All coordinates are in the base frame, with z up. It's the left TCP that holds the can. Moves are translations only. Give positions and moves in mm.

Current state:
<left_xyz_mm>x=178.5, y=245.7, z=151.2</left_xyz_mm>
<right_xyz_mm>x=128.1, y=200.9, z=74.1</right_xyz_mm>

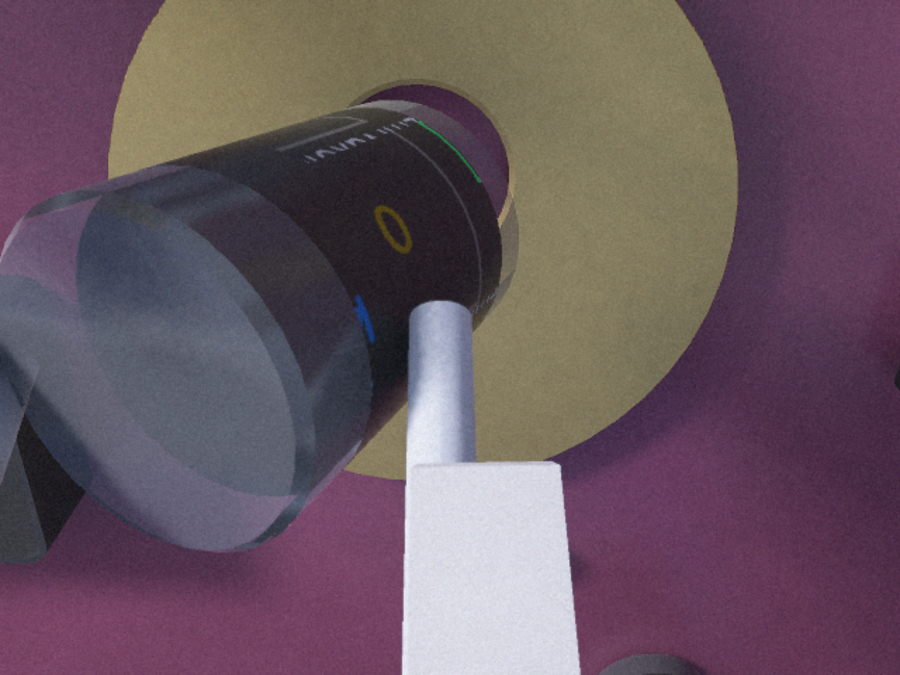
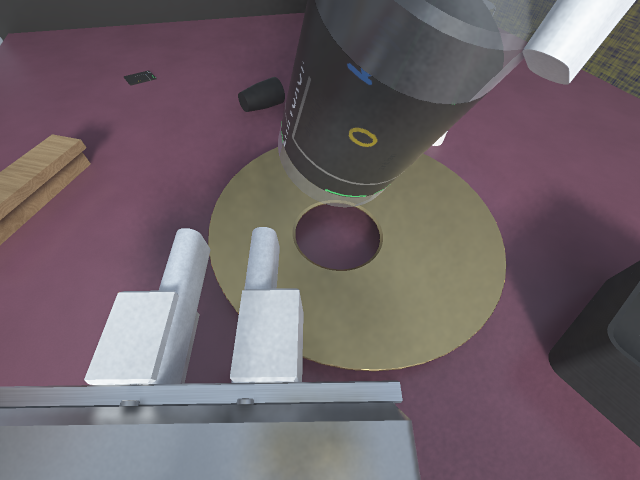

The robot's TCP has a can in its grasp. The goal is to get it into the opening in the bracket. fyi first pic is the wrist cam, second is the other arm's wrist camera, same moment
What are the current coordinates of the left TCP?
x=178.5, y=245.7, z=151.2

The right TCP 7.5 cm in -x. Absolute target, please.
x=53.1, y=200.9, z=74.1
